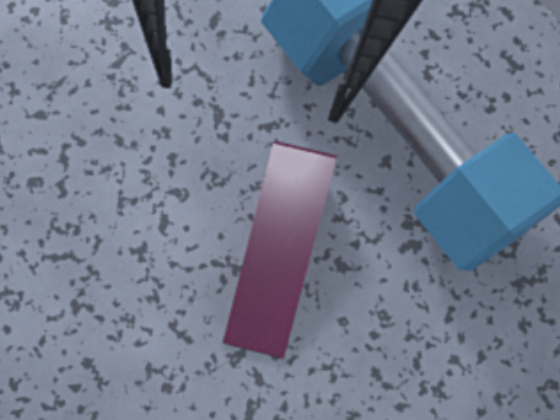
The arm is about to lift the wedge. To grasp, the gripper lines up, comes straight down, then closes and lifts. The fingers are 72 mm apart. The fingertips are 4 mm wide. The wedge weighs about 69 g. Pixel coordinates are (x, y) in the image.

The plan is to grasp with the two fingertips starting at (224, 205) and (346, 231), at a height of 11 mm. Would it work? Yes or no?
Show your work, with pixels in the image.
Way in: clear.
The fingers overlap it by 15 mm from their tips.
Width at the pads: 35 mm
Once gripped, the pads press on it head-on.
Weight: about 69 g
Center of mass: (284, 229), 7 mm horizontally from the middle of where it's gripped
The pads can hold that.
Answer: Yes
